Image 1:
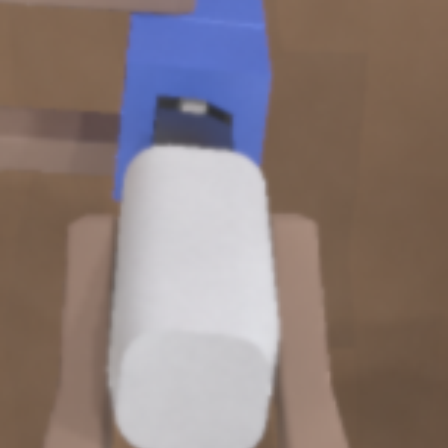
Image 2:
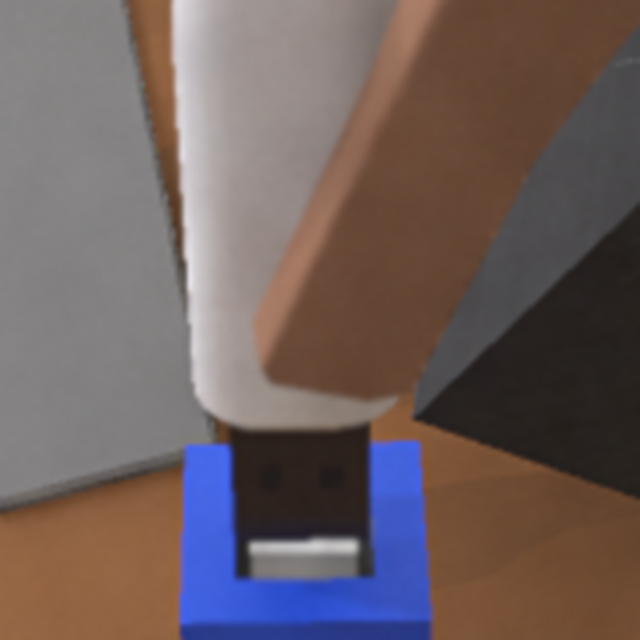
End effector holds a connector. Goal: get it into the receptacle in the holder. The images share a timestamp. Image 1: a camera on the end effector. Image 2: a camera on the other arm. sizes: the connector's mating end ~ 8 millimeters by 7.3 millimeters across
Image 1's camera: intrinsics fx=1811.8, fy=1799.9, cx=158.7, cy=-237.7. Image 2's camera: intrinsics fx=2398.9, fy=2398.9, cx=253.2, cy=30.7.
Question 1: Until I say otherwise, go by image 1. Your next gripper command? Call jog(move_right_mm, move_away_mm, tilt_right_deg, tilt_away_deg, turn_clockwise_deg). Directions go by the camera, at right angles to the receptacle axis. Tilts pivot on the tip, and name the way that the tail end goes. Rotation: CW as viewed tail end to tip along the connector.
jog(0.0, 0.1, 0, 0, 0)
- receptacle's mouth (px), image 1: [191, 138]
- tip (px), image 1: [191, 149]
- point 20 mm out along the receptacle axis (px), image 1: [192, 233]
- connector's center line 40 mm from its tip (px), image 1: [193, 375]
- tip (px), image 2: [301, 496]
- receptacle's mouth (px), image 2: [303, 529]
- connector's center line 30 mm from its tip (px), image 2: [292, 104]
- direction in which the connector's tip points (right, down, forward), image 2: [0.03, 0.80, 0.61]
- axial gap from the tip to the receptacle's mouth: 2.9 mm
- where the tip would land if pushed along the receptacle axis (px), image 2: [302, 529]
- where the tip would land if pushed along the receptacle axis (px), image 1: [191, 137]
